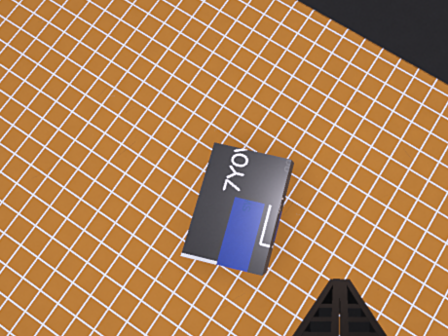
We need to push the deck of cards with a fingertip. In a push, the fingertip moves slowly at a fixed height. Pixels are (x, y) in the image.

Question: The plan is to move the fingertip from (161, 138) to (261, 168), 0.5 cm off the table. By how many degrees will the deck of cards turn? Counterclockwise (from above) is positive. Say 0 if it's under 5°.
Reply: -41
